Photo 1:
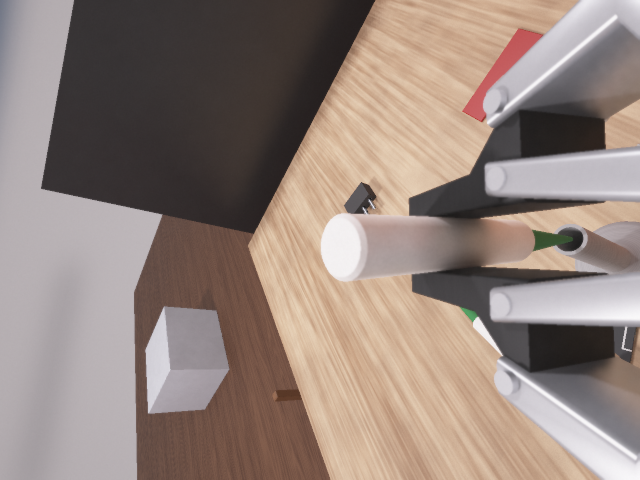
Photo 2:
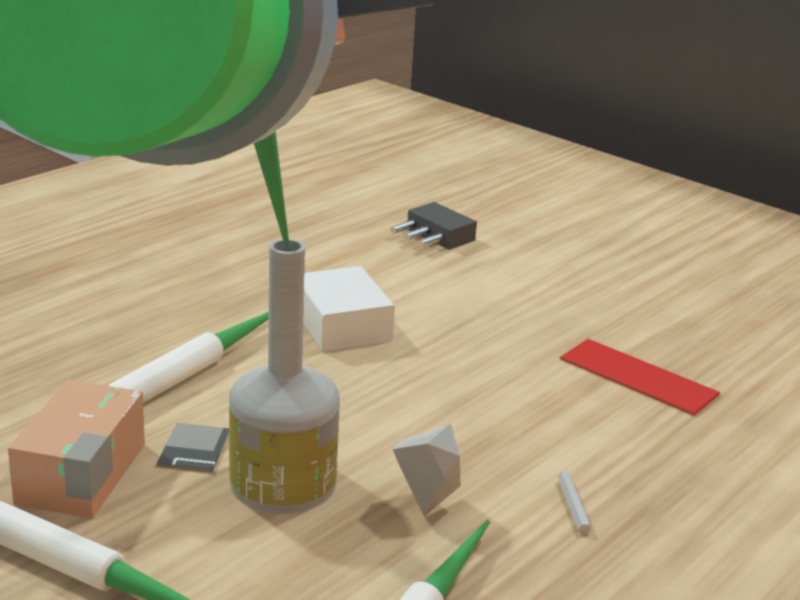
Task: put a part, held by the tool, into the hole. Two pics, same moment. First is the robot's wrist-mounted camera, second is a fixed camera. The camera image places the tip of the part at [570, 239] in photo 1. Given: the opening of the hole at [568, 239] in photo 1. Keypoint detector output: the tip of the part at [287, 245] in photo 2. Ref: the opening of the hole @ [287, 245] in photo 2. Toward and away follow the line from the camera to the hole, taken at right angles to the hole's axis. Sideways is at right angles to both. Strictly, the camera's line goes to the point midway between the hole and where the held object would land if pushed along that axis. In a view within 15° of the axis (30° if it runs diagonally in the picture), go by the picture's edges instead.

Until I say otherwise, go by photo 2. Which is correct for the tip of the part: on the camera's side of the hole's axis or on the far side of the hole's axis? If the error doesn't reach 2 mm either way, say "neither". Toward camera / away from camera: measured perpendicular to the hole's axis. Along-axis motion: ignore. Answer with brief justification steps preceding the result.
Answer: Photo 2: tip at [287, 245], hole at [287, 245]
Photo 1: tip at [570, 239], hole at [568, 239]
Let g be the gap along the axis, d the offset away from photo 2's camera, and s the offset to the right in photo 2
s ≈ 0.0 mm
In photo 2 it looks 0.0 mm out along the axis: 0.91 g + 0.42 d = 0.0
In photo 1 it looks -0.4 mm out along the axis: 0.4 g + 0.78 d + 0.48 s = -0.4
Solving: g = 0.3 mm, d = -0.7 mm
Final answer: neither

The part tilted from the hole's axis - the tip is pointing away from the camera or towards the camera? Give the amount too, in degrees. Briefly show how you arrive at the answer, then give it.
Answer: If it were straight, the part would be seen about 65° from end-on
It's seen about 64° from end-on
Its rear end leans 65 - 64 = 1° towards the camera, so its tip points away from the camera
Final answer: away, 1°

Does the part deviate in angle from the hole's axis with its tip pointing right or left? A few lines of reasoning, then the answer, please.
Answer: Tip at [287, 245]
30 mm back along its center line: [272, 174]
If it were straight, that would be at [288, 172]
The difference has a component of 16.4 px left
At about 2.72 px/mm, that's 16.4 / 2.72 = 6.0 mm
Its rear end leans asin(6.0 / 30) = 12° that way, so its tip points right
Final answer: right
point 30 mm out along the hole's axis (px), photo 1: [535, 225]
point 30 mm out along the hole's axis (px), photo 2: [288, 172]
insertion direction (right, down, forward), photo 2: [-0.06, 0.89, 0.46]
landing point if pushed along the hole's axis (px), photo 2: [287, 246]
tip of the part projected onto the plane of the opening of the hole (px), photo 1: [570, 239]

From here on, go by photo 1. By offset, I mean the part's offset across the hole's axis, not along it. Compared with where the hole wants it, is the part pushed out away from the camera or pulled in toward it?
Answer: Pulled in

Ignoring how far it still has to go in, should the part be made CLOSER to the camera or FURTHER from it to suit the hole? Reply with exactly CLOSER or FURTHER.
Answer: FURTHER

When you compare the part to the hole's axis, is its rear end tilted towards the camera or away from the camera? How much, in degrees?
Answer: towards, 8°

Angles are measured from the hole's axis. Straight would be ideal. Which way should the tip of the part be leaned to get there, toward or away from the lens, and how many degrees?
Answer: Toward the lens, 8°
